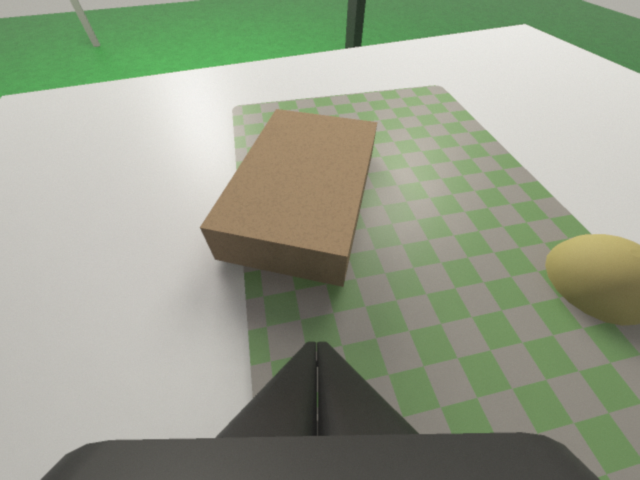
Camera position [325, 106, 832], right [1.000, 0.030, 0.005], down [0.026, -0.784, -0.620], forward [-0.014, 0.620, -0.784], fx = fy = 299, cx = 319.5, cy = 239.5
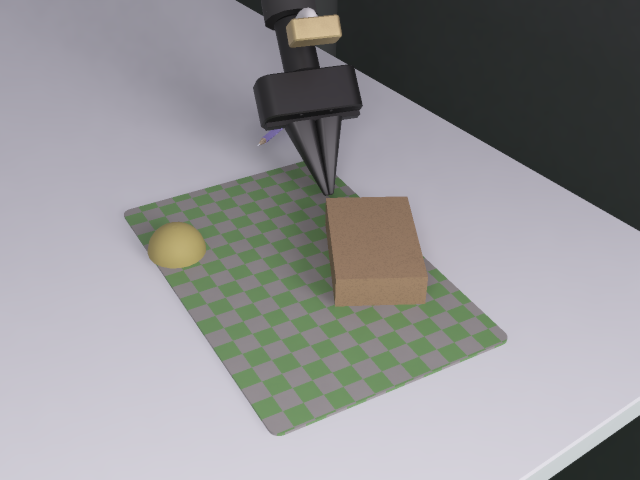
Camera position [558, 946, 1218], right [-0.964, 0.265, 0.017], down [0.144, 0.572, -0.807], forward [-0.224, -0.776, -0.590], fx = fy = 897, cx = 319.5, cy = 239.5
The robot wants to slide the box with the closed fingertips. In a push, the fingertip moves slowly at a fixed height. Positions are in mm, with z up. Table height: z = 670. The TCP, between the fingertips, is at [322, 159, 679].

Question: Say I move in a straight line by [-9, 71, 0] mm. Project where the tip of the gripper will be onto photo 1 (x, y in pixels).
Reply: [307, 236]

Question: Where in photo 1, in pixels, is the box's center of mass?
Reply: [304, 183]

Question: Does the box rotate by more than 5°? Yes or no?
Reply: No

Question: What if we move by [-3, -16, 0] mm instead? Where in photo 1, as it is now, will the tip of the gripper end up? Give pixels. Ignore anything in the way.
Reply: [309, 377]

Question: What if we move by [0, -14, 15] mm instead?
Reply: [315, 365]
